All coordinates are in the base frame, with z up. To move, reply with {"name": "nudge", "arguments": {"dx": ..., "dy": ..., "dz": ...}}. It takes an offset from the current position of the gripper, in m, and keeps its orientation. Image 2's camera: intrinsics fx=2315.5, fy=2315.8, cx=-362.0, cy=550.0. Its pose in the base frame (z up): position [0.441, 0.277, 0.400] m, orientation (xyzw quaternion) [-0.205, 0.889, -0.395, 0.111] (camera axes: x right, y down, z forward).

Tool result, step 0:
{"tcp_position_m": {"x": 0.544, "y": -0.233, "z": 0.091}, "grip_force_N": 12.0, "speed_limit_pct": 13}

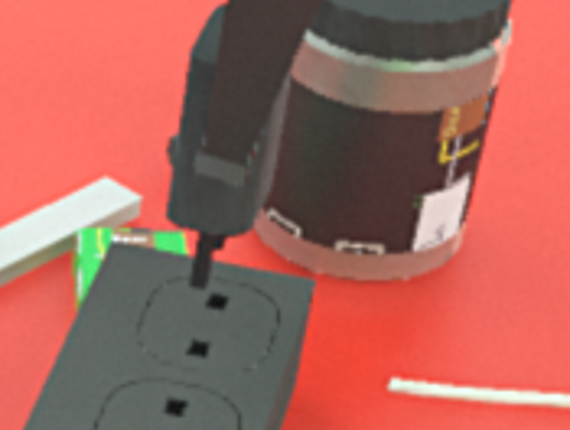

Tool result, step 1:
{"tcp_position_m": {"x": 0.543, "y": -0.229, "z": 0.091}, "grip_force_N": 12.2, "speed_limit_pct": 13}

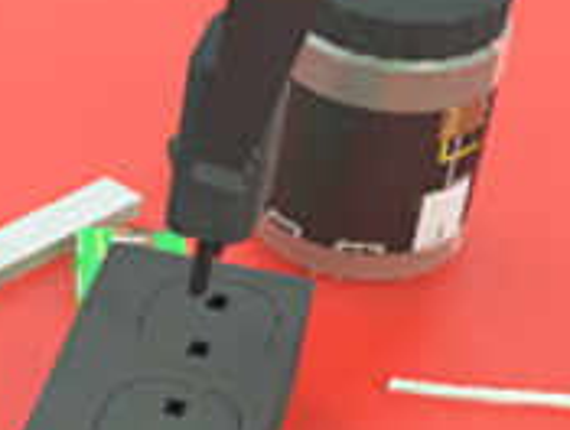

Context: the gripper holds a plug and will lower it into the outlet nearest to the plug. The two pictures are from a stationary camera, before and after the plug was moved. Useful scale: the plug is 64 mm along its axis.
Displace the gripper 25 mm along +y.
{"name": "nudge", "arguments": {"dx": 0.000, "dy": 0.025, "dz": 0.000}}
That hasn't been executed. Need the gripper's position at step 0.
{"x": 0.544, "y": -0.233, "z": 0.091}
